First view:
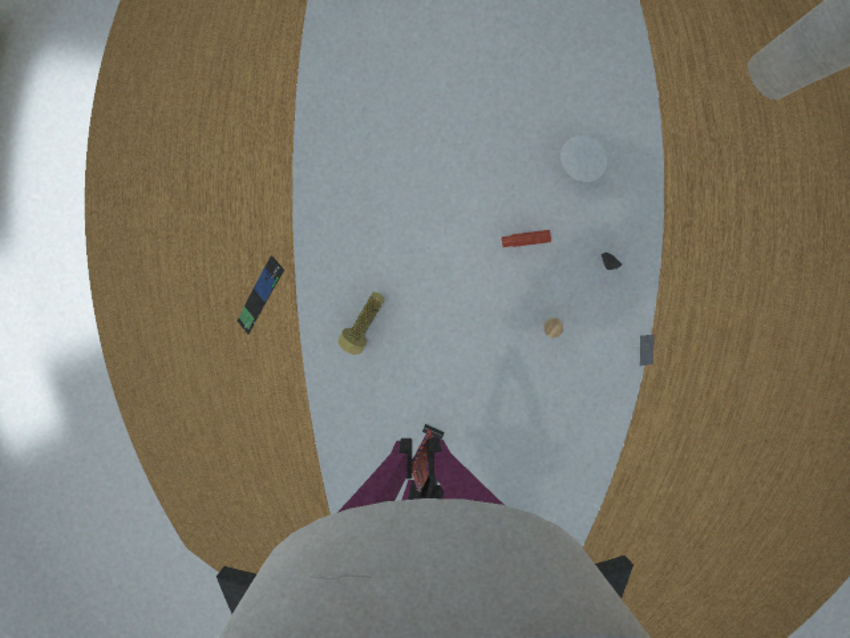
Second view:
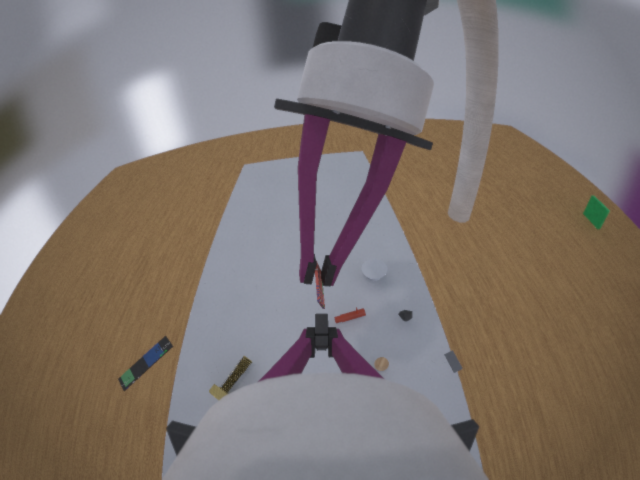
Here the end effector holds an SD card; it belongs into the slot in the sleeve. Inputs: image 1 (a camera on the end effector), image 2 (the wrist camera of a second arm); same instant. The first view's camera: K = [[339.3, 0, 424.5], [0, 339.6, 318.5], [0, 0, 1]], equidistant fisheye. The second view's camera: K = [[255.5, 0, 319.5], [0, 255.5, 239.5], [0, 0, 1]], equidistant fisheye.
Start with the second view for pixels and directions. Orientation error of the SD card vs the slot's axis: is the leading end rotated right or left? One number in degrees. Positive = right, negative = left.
+5

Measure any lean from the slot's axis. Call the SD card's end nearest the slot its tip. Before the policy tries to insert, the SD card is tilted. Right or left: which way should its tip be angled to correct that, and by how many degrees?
Left, 5 degrees

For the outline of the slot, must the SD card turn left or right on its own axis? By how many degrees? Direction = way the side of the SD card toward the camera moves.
Right, 9 degrees

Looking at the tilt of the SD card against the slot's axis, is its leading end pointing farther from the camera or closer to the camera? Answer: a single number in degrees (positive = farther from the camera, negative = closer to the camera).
-1

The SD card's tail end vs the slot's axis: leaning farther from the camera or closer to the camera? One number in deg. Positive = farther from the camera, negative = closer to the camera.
+1

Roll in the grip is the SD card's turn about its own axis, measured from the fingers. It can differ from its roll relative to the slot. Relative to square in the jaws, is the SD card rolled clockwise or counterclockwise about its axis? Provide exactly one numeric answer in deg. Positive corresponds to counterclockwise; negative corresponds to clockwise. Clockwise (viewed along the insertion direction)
-25

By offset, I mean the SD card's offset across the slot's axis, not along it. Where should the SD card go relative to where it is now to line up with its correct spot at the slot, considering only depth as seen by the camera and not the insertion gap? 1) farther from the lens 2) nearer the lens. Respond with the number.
1

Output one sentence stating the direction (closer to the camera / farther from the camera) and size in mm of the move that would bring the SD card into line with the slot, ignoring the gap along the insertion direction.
Move it 2 mm farther from the camera.
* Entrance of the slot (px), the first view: [427, 479]
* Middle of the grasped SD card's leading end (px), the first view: [426, 475]
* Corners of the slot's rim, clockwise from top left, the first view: [429, 462], [434, 463], [425, 497], [420, 495]
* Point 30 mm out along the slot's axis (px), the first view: [427, 455]
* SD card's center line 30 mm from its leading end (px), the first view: [421, 448]
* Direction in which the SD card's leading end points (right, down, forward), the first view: [0.09, 0.83, 0.55]
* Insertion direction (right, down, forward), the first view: [0.02, 0.81, 0.58]
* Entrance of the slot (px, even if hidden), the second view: [321, 317]
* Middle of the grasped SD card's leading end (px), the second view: [321, 305]
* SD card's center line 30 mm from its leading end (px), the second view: [318, 268]
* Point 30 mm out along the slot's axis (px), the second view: [321, 280]
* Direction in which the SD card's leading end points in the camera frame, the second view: [0.08, 0.87, -0.49]
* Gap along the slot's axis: 9 mm
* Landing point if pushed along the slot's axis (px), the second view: [321, 317]
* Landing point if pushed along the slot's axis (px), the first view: [426, 482]

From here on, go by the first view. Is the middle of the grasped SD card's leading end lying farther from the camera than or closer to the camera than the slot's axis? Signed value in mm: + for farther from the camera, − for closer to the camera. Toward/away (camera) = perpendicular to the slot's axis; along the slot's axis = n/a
-2
